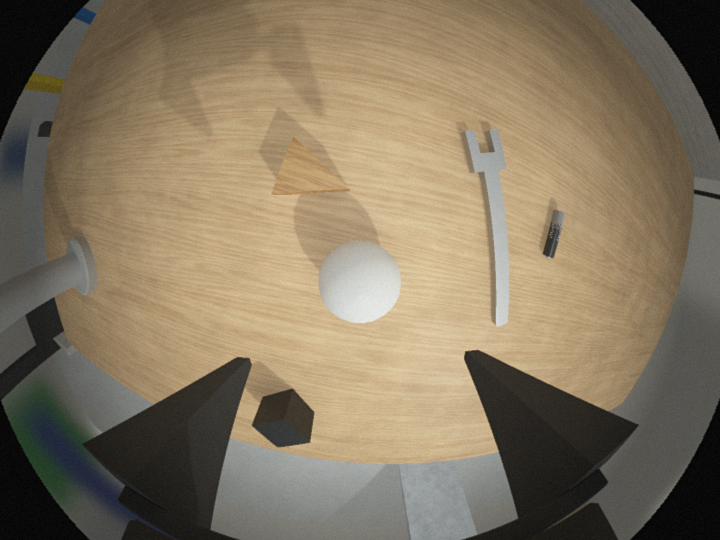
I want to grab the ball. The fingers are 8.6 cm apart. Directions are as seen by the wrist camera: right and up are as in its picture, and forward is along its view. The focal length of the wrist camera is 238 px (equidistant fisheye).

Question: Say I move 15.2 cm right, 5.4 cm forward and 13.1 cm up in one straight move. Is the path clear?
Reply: Yes

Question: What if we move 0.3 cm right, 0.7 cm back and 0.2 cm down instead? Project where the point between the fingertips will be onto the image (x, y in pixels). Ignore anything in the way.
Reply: (365, 377)

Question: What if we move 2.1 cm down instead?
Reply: (357, 409)

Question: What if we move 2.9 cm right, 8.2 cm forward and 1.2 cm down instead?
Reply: (399, 335)

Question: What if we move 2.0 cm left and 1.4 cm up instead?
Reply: (302, 327)
